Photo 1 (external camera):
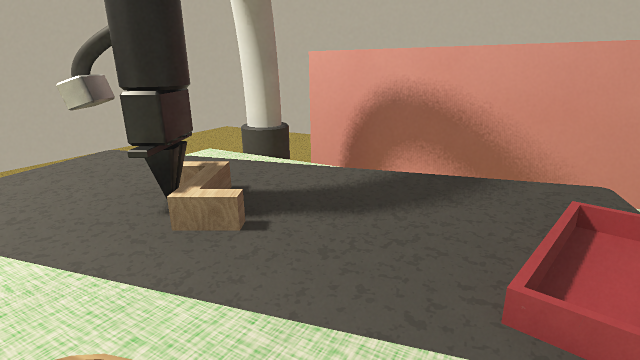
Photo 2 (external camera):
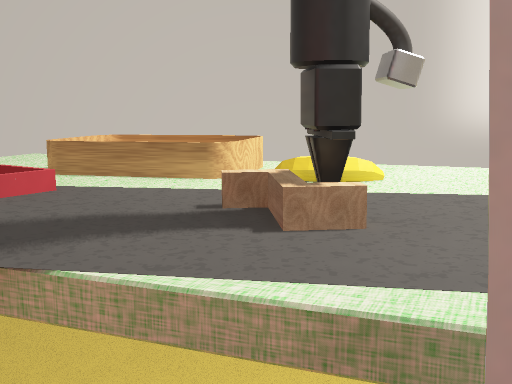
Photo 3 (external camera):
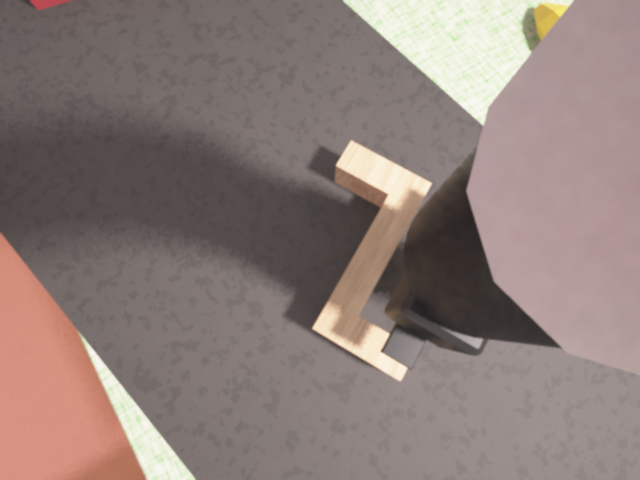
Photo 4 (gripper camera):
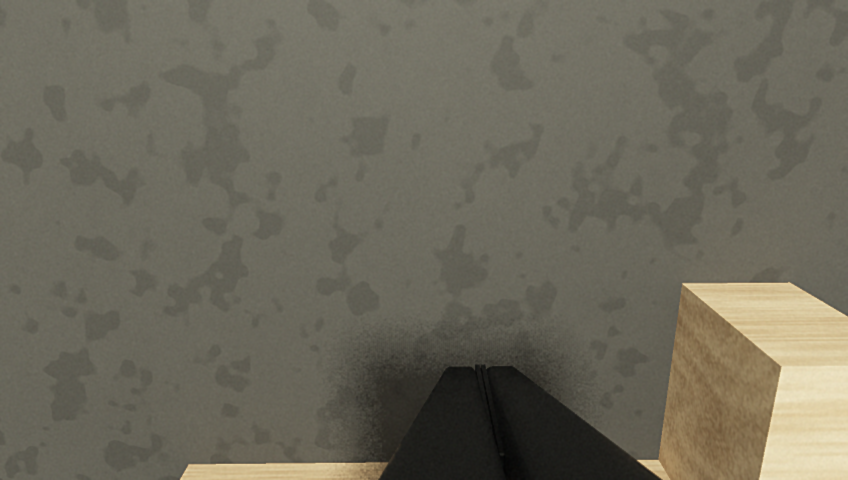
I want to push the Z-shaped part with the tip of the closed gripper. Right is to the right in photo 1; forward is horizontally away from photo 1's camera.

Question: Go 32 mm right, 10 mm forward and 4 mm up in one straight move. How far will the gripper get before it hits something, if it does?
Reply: About 16 mm
